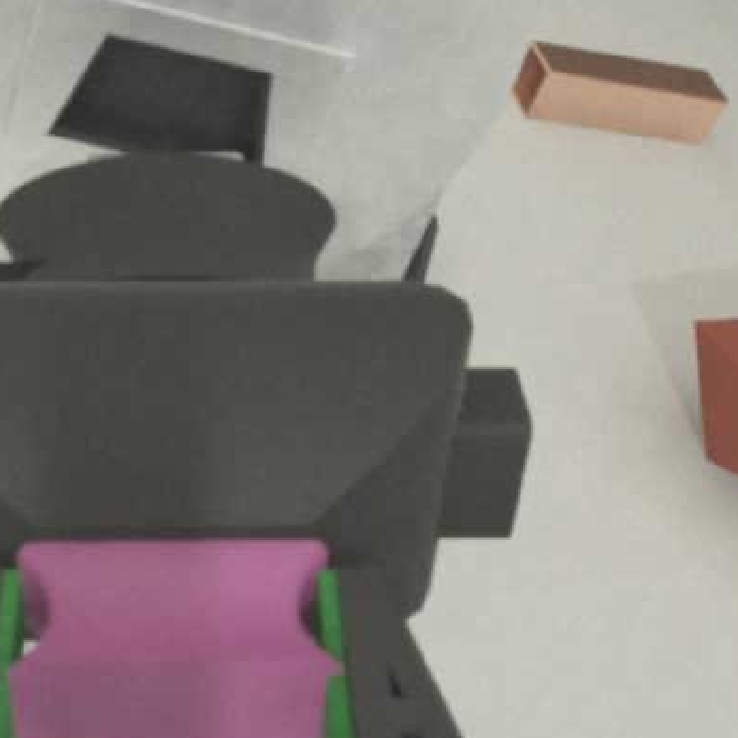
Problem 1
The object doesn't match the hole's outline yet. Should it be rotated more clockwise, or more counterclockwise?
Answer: It should be rotated more clockwise.
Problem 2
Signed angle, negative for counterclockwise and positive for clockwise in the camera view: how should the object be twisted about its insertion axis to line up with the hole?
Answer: 16°
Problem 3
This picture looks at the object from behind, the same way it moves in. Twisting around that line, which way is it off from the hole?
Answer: Counterclockwise.
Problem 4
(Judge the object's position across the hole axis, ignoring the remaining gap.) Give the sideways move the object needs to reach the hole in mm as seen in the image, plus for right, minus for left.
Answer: +1 mm
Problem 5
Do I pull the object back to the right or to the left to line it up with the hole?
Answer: right
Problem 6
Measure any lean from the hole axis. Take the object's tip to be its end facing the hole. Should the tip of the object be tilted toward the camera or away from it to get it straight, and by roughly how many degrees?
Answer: Toward the camera, 2°
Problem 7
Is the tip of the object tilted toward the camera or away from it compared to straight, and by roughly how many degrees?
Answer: Away from the camera, 2°
